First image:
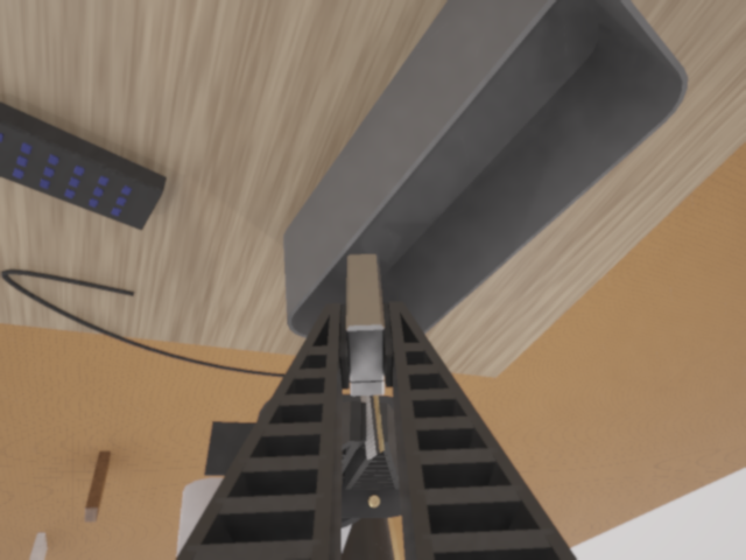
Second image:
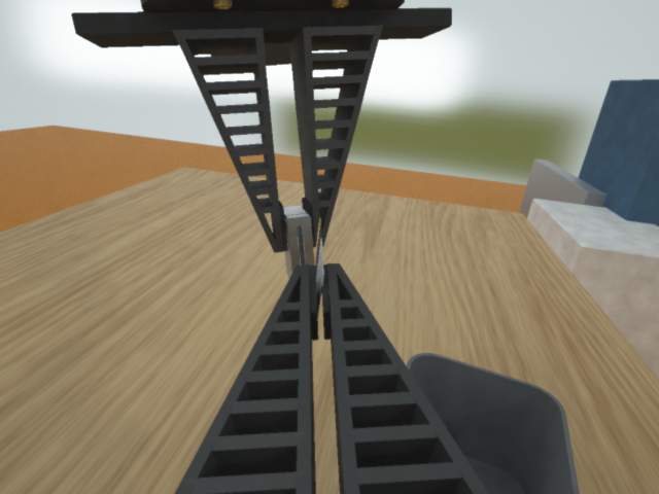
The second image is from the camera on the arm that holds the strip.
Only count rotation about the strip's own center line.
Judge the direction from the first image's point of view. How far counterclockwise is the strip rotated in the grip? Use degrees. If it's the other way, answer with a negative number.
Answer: 7
